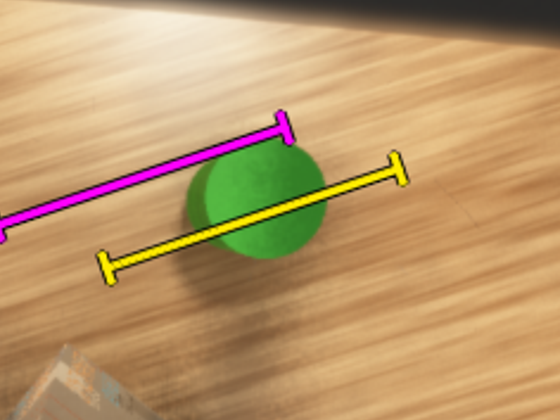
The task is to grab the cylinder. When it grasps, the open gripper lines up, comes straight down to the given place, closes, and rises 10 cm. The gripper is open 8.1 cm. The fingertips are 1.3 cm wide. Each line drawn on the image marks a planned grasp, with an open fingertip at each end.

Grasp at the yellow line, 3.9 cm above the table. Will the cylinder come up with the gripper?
Yes.
